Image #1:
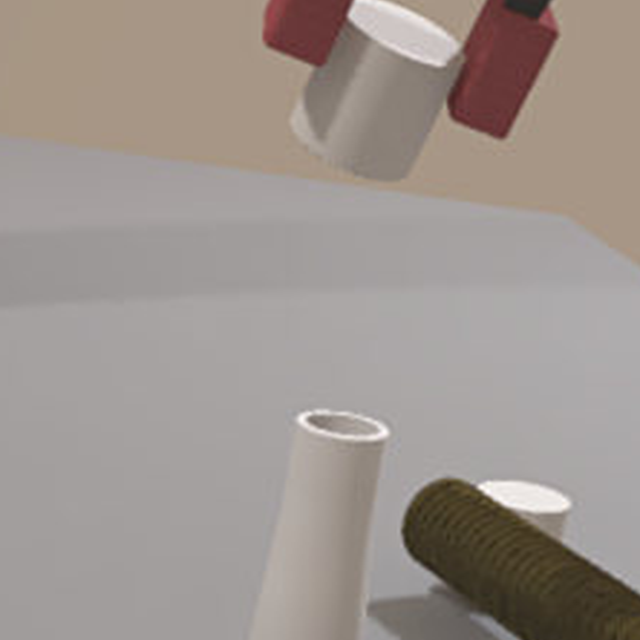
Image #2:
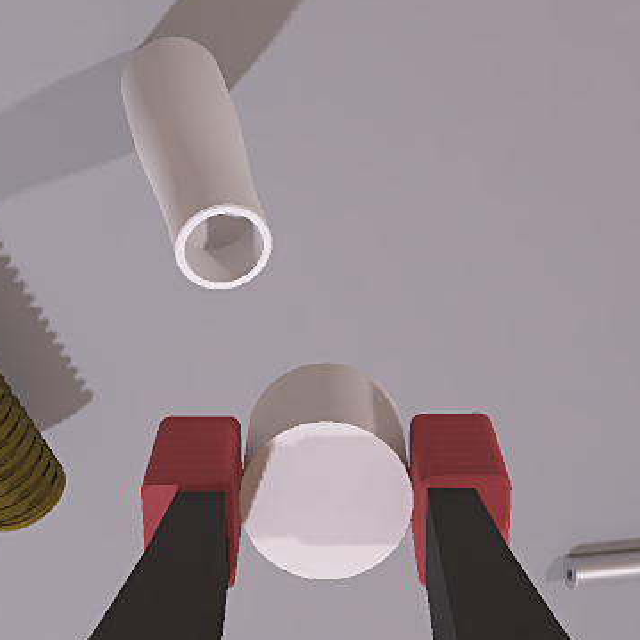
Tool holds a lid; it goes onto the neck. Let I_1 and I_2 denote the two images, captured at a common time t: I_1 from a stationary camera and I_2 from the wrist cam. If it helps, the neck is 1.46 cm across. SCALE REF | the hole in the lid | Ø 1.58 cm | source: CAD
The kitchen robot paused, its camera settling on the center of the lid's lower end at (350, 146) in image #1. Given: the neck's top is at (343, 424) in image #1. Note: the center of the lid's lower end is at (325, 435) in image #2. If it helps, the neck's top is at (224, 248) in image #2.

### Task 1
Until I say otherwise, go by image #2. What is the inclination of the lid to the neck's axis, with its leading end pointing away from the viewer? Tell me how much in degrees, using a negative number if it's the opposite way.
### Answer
20.5
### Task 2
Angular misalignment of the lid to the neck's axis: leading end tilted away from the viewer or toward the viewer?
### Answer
Away
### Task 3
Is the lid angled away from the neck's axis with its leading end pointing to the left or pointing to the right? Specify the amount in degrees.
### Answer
Right, 7.4°
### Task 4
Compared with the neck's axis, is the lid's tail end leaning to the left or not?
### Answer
Yes
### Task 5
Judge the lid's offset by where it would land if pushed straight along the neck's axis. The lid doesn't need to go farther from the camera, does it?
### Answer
No, it doesn't.
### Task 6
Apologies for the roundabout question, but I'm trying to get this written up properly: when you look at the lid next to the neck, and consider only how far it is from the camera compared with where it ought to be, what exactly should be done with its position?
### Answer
Move it closer to the camera
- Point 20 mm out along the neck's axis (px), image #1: (363, 300)
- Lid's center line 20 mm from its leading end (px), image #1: (403, 33)
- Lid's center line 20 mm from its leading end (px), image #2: (326, 501)
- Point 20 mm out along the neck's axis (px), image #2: (248, 324)
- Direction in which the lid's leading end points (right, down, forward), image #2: [0.00, -0.39, 0.92]
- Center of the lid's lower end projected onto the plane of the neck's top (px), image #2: (261, 256)
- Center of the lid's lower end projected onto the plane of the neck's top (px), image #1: (306, 416)
